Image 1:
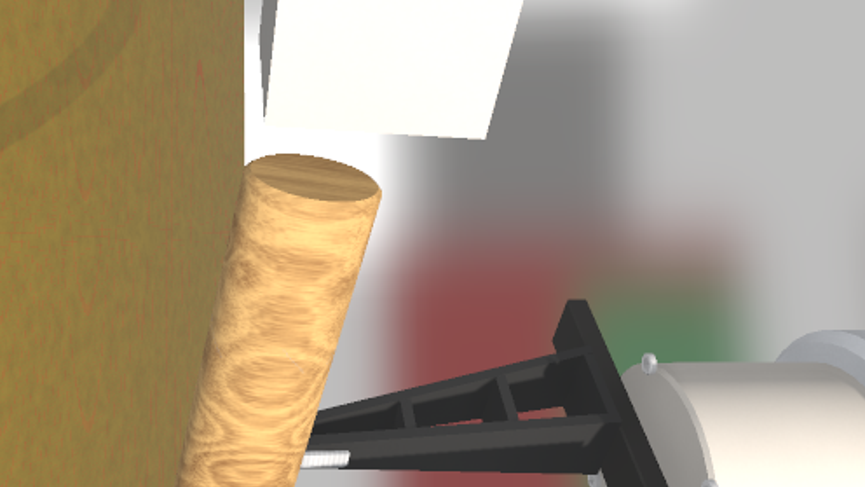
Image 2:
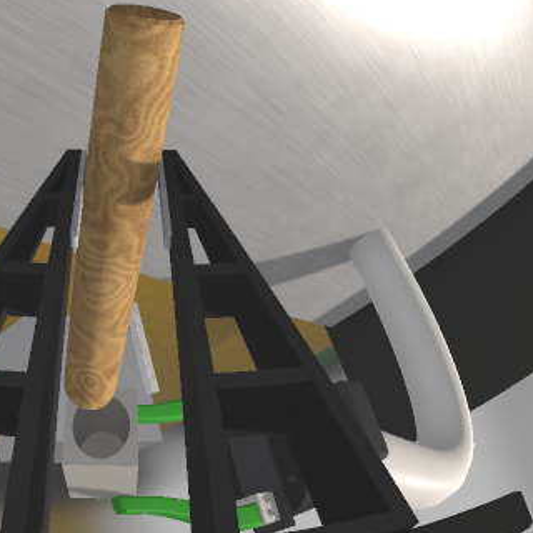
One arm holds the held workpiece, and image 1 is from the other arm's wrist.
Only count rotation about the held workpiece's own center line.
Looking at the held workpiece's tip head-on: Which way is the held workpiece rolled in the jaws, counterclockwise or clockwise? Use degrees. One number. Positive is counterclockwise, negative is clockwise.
1
